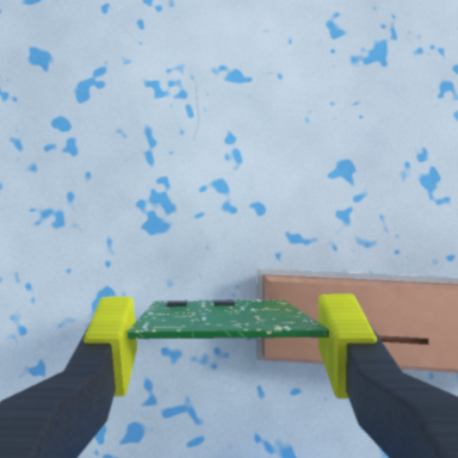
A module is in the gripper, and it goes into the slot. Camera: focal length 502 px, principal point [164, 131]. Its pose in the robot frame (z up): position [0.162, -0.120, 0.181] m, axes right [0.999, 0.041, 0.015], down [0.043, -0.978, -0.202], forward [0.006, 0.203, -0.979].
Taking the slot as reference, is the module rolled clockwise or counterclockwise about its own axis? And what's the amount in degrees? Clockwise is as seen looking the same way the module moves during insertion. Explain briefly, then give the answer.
Across its leading end, its midline runs from [155, 303] to [282, 301]
Matched to the slot, that would run from [155, 299] to [282, 305]
So it's rolled about 4° counterclockwise
=> 4 degrees counterclockwise

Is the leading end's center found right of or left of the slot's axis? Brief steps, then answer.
Leading end at [218, 302], slot at [360, 337]
Gap along the axis ≈ 3.1 mm
Pushed straight in, it lands at [218, 301]
Its miss has a component of 140.5 px left
Scale that way ≈ 3.16 px/mm
Offset = 140.5 / 3.16 = 44.5 mm
=> Left

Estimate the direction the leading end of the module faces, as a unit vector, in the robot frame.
[0.09, -0.02, -1.00]

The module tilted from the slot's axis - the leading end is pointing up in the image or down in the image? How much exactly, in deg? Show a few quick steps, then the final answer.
Leading end at [218, 302]
50 mm back along its center line: [224, 326]
If it were straight, that would be at [220, 330]
The difference has a component of 4.4 px up in the image
At about 4.71 px/mm, that's 4.4 / 4.71 = 0.9 mm
Its back end leans asin(0.9 / 50) = 1° that way, so its leading end points down in the image
=> 1 degree down

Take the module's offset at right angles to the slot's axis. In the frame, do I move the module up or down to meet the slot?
down

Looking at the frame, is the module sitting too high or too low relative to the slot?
Too high

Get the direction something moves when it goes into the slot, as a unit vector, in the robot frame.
[0.11, 0.00, -0.99]

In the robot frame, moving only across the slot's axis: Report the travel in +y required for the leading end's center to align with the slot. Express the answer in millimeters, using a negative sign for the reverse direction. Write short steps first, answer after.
Move right ≈ 44.4 mm, along [0.99, 0.04, 0.11]
Move down in the image ≈ 10.4 mm, along [0.04, -1.00, 0.00]
y: 44.4 × 0.04 + 10.4 × -1.0 = -8.6 mm
=> -8.6

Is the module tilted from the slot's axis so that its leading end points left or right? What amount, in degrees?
1 degree left
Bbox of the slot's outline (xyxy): [293, 330, 429, 345]
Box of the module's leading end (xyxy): [155, 298, 282, 305]
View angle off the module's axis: 6 degrees
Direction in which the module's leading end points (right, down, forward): [0.07, 0.22, 0.97]
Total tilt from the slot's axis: 1 degree
